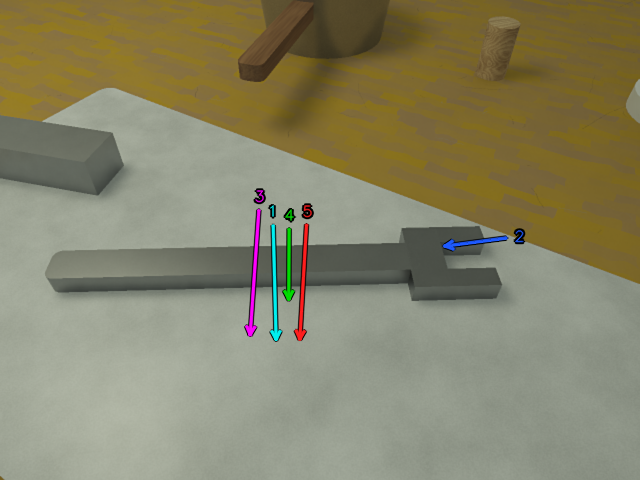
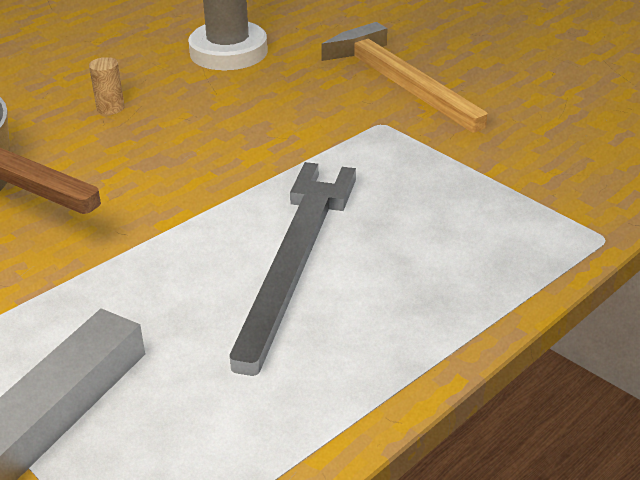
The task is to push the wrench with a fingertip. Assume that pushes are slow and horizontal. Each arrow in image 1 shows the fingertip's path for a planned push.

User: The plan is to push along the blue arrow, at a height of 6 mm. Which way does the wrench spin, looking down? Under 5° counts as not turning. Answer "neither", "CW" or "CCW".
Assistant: neither

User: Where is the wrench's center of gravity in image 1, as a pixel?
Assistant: (293, 265)
